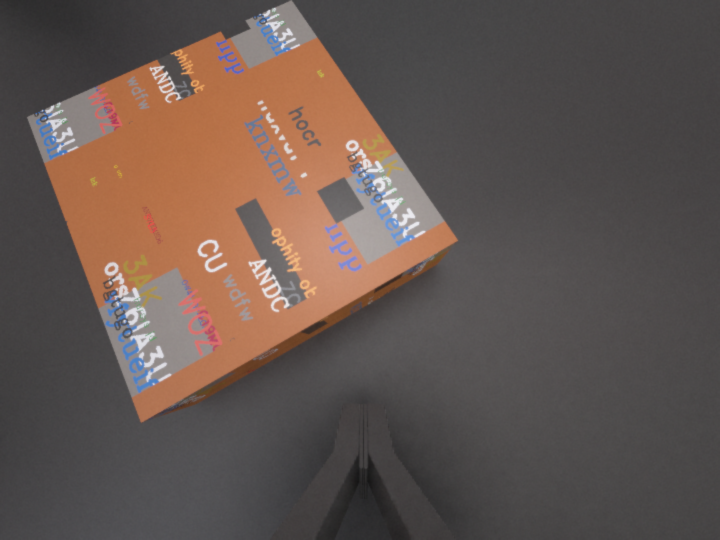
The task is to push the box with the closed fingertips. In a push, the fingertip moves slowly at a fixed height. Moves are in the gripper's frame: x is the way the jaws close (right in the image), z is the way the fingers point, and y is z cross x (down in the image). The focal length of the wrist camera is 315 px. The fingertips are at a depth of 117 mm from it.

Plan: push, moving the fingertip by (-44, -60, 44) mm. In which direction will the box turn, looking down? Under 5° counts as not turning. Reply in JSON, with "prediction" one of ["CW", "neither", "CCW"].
{"prediction": "neither"}

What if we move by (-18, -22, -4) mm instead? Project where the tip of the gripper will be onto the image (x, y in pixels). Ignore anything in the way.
(309, 379)

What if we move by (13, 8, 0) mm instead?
(396, 434)

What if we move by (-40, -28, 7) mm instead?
(252, 344)

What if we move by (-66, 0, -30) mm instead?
(133, 503)
